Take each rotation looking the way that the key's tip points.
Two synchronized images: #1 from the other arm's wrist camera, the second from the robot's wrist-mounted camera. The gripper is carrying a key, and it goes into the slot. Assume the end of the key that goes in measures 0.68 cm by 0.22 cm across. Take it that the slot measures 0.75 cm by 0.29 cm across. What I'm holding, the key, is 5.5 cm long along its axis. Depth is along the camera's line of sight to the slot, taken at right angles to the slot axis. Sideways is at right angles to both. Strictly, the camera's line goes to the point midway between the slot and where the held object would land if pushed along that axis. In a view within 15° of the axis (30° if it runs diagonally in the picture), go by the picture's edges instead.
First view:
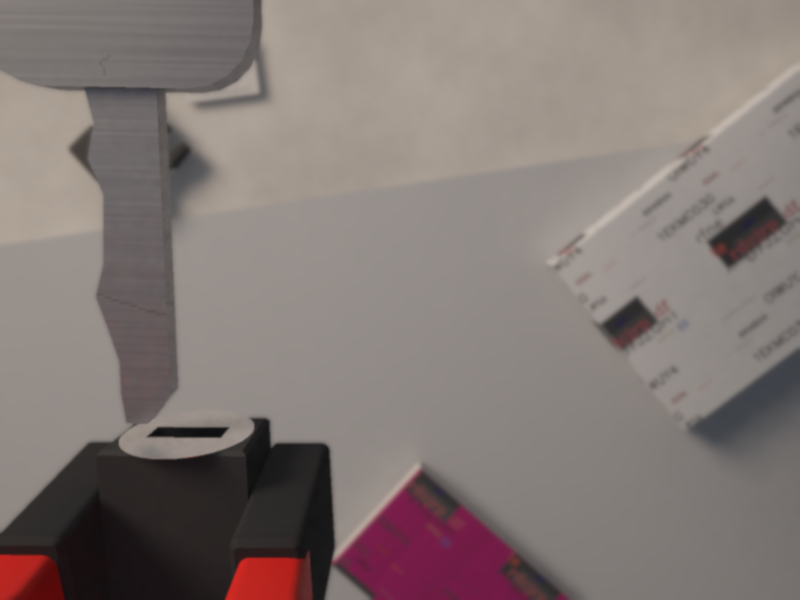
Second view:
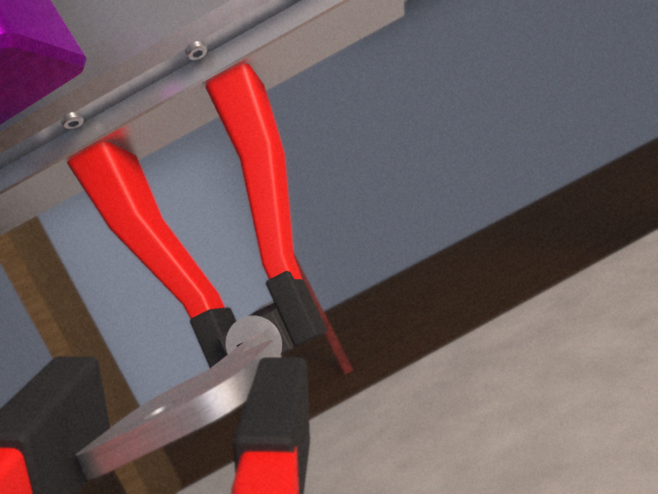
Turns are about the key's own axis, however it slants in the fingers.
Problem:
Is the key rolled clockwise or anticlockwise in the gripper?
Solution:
anticlockwise
